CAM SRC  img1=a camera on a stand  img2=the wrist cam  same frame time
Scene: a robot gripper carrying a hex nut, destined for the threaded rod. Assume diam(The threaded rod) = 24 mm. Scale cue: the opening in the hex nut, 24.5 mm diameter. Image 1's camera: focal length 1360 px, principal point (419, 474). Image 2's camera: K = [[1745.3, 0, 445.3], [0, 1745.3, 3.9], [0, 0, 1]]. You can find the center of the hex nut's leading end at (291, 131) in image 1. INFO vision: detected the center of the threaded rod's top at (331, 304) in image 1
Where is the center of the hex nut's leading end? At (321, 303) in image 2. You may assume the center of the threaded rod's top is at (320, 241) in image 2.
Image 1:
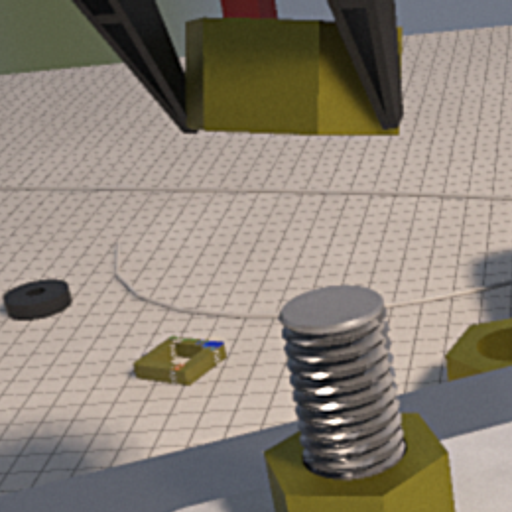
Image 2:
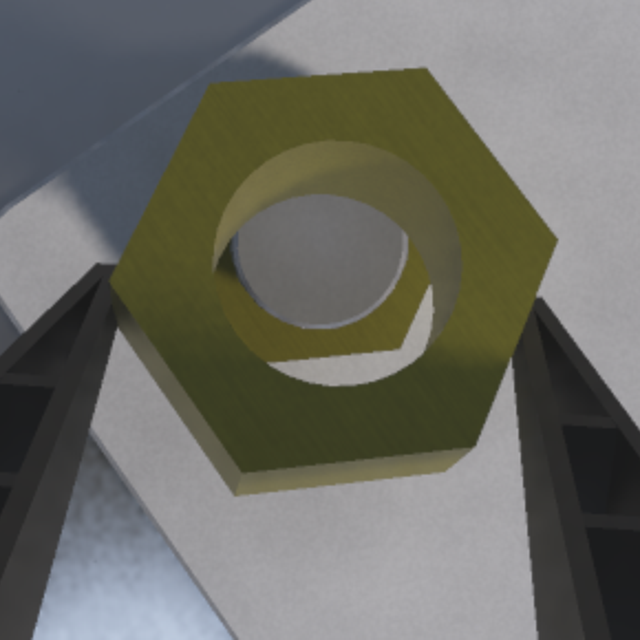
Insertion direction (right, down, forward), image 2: [-0.09, 0.09, 0.99]
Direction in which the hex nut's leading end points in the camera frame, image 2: [-0.15, 0.37, 0.92]
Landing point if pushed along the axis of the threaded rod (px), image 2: (316, 279)
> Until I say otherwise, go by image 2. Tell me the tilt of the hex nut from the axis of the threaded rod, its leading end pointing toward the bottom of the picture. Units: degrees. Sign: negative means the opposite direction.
16
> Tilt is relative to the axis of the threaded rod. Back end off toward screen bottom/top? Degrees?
Toward screen top, 16°
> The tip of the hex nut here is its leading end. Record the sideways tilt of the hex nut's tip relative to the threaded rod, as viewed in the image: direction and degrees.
Left, 4°
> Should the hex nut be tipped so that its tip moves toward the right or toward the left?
Its tip should move toward the right.
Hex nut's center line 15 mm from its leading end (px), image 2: (334, 272)
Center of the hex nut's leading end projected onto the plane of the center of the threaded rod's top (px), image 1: (321, 314)
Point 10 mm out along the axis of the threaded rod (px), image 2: (322, 244)
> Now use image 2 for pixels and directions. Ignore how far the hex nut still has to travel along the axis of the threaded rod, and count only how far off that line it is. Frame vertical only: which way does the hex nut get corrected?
Toward the top
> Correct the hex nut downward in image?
No
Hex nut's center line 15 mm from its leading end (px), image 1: (291, 53)
